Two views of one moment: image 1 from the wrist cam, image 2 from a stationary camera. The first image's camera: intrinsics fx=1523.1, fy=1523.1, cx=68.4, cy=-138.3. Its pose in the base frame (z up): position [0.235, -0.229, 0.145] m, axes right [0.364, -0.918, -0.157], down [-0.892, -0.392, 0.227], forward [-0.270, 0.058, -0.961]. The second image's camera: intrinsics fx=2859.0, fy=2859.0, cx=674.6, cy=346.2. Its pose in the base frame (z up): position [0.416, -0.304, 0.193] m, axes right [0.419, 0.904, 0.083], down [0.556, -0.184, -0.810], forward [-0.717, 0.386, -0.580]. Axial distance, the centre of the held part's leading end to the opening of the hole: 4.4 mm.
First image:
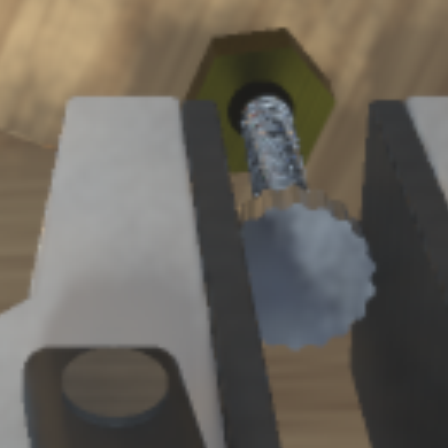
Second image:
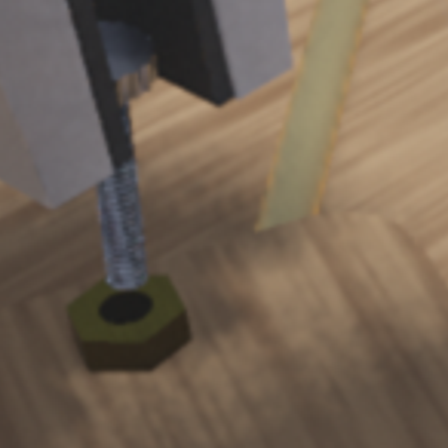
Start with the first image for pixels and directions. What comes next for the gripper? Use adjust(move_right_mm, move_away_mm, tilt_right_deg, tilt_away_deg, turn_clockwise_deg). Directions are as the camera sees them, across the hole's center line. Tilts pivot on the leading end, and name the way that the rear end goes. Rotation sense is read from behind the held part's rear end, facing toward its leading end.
adjust(-0.3, 1.4, 1, 5, 0)
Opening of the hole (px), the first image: (261, 111)
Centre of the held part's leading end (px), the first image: (266, 118)
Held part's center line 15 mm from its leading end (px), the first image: (281, 197)
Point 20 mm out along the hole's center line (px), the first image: (289, 238)
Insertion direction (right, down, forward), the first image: [0.02, -0.28, 0.96]
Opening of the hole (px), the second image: (125, 307)
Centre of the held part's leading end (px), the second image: (127, 278)
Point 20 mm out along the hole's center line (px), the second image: (89, 140)
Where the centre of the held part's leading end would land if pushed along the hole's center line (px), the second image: (135, 313)
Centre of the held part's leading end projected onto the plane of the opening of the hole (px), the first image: (261, 95)
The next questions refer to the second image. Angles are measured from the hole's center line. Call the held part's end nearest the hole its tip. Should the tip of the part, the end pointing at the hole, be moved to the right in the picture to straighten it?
Yes
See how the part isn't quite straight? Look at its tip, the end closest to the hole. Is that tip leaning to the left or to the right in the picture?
Left
